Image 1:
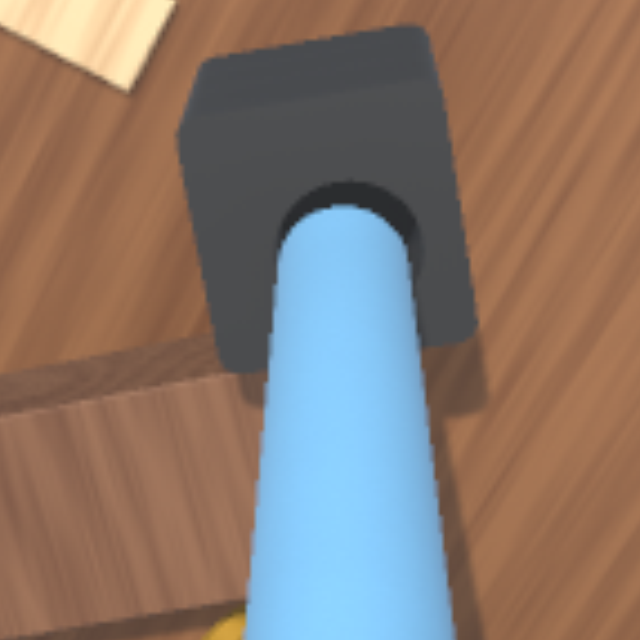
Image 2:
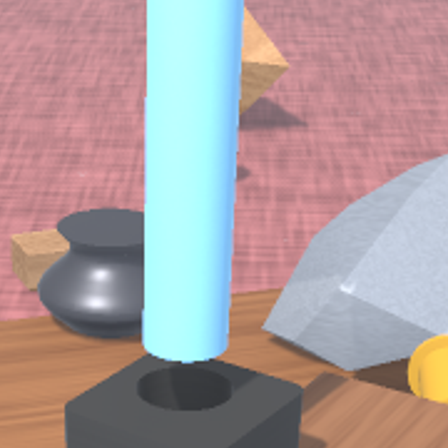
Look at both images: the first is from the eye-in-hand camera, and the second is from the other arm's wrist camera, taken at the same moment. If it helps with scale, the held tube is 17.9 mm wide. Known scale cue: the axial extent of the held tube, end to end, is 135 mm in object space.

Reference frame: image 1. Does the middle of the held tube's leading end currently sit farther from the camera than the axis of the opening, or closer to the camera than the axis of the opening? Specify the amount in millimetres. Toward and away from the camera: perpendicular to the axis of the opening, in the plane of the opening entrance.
Closer, 1.3 mm
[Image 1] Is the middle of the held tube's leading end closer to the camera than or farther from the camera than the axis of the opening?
Closer
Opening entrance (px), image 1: (349, 251)
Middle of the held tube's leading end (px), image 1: (342, 268)
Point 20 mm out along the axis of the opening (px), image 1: (350, 297)
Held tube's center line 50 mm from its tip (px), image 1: (345, 407)
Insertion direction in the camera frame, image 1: [0.11, -0.31, 0.94]
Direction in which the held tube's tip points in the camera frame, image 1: [0.11, -0.31, 0.94]
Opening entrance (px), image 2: (184, 388)
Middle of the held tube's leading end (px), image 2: (185, 343)
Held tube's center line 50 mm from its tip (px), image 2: (192, 103)
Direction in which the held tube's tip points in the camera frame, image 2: [-0.01, 0.83, 0.56]
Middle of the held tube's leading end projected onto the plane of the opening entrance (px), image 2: (184, 391)
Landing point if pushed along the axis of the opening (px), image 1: (342, 243)
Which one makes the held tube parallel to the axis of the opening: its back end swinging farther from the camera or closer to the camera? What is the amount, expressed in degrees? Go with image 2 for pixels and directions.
0°
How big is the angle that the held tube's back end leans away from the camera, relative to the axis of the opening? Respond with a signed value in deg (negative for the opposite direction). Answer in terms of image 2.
0
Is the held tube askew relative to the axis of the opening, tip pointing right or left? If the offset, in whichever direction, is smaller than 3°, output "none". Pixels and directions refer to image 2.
none
